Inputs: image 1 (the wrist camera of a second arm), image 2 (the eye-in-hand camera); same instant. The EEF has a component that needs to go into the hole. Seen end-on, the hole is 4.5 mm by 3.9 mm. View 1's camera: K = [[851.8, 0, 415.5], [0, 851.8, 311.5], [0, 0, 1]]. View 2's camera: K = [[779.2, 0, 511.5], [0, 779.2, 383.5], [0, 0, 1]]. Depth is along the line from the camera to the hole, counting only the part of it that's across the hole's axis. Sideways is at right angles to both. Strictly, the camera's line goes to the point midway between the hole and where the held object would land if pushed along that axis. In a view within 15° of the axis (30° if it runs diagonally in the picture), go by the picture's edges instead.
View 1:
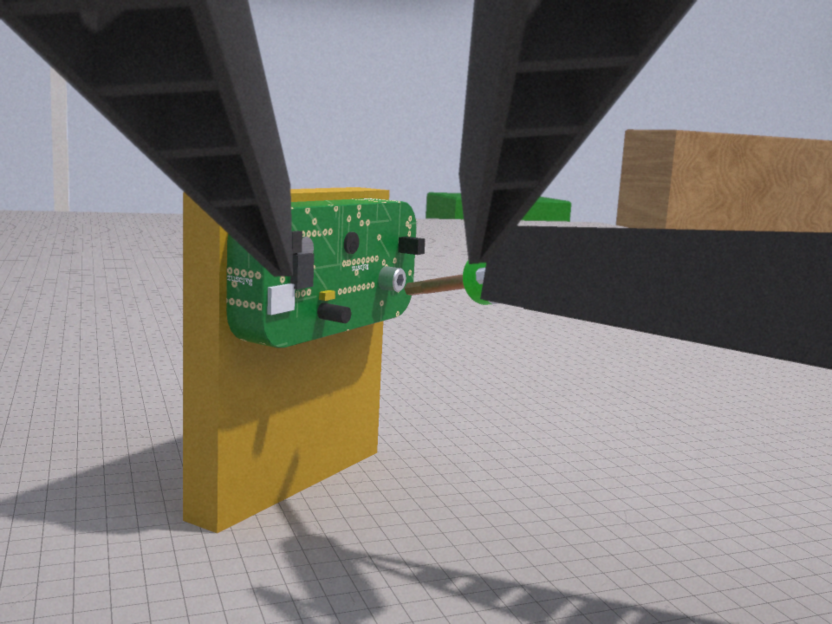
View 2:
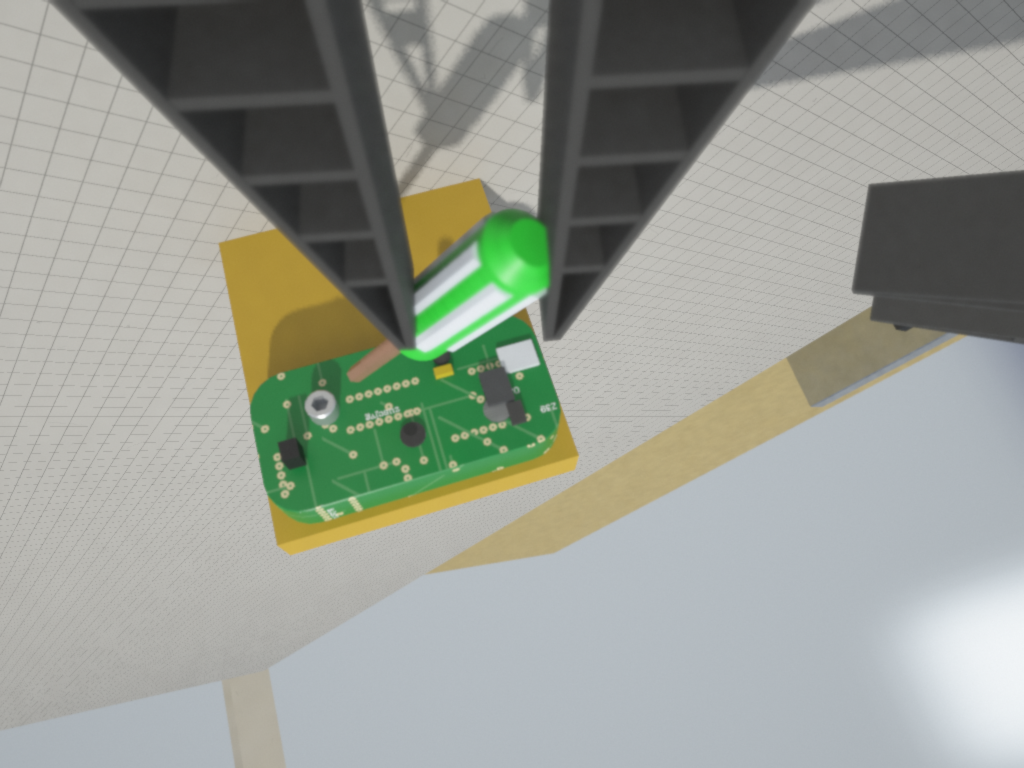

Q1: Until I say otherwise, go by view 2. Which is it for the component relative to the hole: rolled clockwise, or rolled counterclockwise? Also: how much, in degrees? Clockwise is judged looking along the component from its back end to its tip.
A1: clockwise, 13 degrees
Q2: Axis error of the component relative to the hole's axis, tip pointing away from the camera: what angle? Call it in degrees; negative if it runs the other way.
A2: 21
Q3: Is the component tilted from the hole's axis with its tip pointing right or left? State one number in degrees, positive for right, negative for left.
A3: -22
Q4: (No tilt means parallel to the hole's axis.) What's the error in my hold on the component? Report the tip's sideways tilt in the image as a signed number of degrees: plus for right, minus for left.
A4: -22°
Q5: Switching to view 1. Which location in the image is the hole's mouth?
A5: [400, 280]
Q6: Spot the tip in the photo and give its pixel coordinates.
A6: [409, 289]
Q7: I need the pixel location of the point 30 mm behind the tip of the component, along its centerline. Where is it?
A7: [466, 281]
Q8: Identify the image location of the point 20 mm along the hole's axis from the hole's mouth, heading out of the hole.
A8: [455, 288]
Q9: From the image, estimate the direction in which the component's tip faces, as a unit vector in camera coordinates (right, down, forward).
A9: [-0.52, 0.05, 0.85]
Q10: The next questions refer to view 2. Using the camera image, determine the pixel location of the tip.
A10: [354, 374]
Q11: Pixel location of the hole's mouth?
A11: [319, 403]
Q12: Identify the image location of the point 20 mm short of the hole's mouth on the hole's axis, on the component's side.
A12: [300, 370]
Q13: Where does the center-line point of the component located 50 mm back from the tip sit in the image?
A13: [444, 307]
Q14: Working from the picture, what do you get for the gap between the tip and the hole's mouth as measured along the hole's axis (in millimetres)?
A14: 10.0 mm
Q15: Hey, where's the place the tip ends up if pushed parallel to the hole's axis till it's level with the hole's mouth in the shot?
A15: [361, 390]
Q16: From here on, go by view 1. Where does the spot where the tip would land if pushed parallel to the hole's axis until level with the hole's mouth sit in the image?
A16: [381, 284]
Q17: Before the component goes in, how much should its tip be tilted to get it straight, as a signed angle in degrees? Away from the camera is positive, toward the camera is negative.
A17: -29°
